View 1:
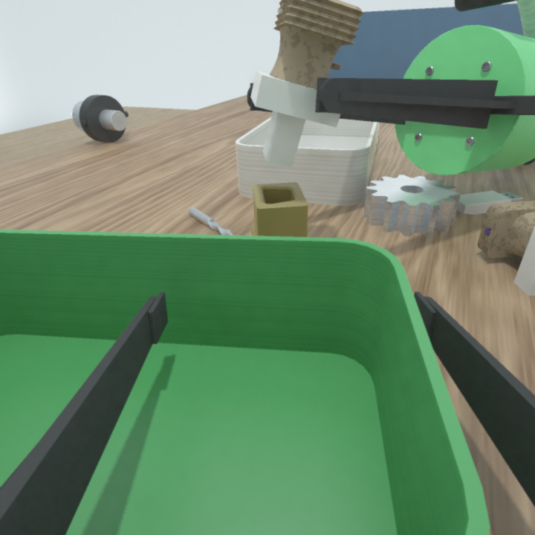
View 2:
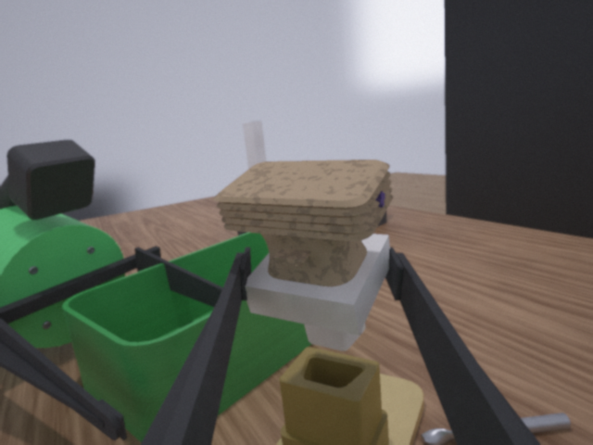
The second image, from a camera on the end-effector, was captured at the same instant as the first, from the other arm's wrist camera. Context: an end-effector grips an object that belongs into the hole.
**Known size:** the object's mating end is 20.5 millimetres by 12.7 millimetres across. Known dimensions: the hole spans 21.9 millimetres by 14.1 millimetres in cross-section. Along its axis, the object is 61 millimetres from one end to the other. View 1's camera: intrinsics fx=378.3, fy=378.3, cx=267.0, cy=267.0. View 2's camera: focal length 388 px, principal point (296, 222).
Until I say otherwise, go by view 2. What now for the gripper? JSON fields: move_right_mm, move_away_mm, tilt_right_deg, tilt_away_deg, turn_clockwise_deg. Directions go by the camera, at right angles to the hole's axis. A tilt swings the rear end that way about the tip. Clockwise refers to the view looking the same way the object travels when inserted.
{"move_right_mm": -2.6, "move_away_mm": 1.3, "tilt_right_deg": 6, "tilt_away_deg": 15, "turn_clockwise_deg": 0}
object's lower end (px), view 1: (277, 160)
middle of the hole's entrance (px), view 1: (278, 193)
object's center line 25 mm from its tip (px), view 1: (292, 102)
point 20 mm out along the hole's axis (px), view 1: (277, 151)
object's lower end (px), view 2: (333, 334)
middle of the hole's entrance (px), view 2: (329, 370)
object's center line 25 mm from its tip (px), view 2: (321, 279)
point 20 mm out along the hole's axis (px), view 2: (325, 320)
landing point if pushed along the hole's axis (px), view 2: (336, 372)
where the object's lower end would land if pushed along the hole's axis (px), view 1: (277, 191)
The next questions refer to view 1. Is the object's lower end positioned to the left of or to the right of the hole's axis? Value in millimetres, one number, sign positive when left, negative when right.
0
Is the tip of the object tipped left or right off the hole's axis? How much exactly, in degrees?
16° left
